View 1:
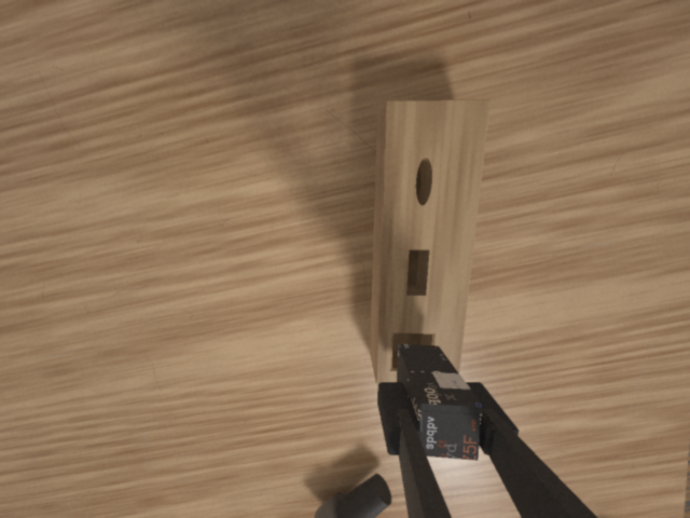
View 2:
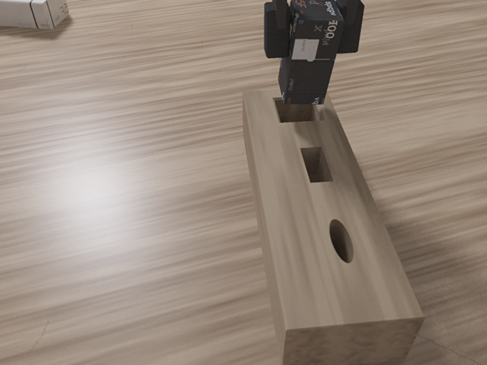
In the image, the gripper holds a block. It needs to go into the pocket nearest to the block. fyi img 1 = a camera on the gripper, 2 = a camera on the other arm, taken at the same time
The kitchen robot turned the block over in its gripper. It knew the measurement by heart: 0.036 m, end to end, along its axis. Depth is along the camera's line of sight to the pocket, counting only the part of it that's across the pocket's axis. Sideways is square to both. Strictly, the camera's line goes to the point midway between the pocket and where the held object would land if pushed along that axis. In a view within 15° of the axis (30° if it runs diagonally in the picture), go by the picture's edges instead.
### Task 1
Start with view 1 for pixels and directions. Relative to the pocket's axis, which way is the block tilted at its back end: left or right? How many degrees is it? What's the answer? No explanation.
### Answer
left, 1°
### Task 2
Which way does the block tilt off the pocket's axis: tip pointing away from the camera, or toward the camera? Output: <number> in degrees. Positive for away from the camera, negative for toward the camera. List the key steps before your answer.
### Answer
Tip at (417, 363)
30 mm back along its center line: (441, 415)
If it were straight, that would be at (448, 426)
The difference has a component of 11.9 px toward the camera
At about 2.94 px/mm, that's 11.9 / 2.94 = 4.0 mm
Its back end leans asin(4.0 / 30) = 8° that way, so its tip points away from the camera
So: +8
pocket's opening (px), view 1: (412, 352)
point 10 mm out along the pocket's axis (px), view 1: (419, 366)
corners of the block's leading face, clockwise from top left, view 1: (398, 344), (436, 346), (435, 381), (397, 379)
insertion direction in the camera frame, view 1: [0.02, -0.21, 0.98]
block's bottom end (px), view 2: (299, 92)
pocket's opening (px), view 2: (297, 108)
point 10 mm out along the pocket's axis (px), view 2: (299, 87)
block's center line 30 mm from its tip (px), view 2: (314, 24)
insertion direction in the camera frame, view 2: [0.01, 0.73, 0.68]
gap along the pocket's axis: 7.7 mm
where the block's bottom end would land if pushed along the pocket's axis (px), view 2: (298, 108)
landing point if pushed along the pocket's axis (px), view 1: (411, 352)
